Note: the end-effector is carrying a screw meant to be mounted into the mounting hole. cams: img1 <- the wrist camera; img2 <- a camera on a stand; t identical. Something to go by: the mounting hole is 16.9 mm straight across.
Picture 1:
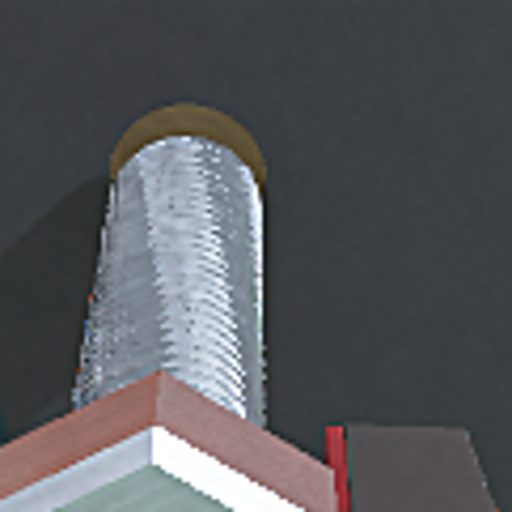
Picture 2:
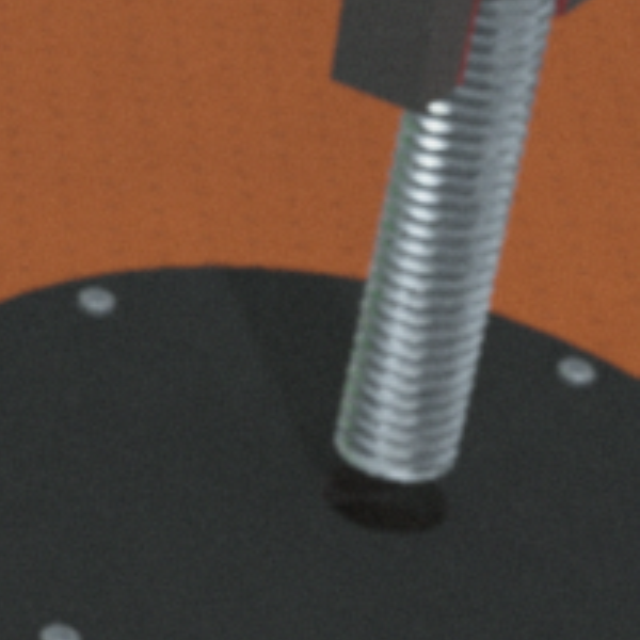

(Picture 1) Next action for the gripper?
It's lined up and straight, so guide it straight in.

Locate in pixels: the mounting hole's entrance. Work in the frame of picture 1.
x=187, y=182

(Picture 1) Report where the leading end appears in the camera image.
x=185, y=206

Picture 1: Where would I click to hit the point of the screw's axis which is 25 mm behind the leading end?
x=177, y=294

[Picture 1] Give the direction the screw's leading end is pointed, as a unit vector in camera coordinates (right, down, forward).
[0.00, -0.34, 0.94]

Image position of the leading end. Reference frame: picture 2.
x=393, y=451

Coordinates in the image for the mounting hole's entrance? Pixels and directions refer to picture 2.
x=385, y=498

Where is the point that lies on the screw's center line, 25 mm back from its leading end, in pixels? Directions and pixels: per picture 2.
x=428, y=292

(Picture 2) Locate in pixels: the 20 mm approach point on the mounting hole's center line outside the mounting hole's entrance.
x=412, y=373

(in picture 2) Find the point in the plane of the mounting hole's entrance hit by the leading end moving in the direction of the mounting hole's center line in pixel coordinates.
x=384, y=497

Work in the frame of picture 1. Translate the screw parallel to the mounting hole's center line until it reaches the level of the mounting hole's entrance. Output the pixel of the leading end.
x=187, y=183
